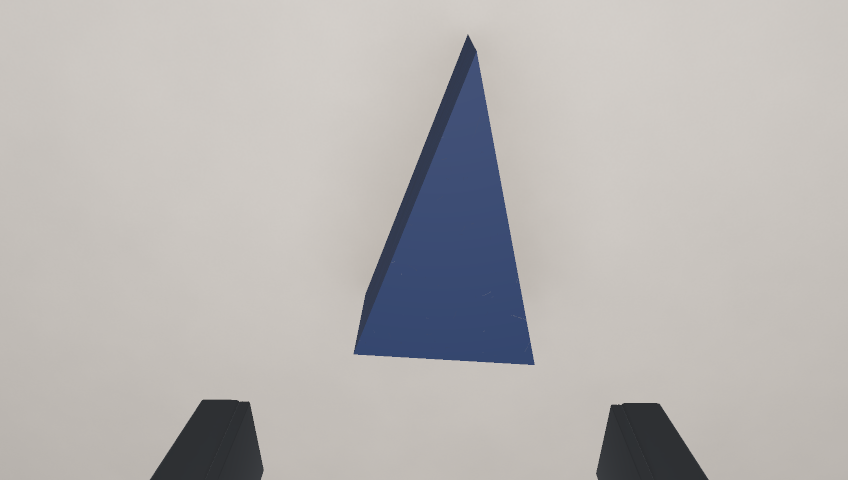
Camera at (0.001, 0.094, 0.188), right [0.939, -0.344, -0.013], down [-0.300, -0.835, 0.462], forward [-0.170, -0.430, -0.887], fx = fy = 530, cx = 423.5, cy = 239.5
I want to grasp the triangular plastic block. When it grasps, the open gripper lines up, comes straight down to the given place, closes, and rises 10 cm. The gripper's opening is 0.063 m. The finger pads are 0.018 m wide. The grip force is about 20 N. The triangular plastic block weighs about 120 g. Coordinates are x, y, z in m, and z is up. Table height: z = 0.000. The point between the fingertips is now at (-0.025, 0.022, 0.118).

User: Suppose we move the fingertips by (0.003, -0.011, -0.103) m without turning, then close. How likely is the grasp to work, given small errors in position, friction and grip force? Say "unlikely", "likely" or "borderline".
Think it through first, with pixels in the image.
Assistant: Open fingertips: (363, 230) and (536, 231)
Their height above the table: 0.015 m
Way in: clear.
The fingers overlap it by 0.024 m from their tips.
Width at the pads: 0.045 m
Once gripped, the pads press on it about 15° from head-on.
Weight: about 120 g
Center of mass: (451, 247), 0.004 m horizontally from the middle of where it's gripped
The pads can hold that.
Answer: likely
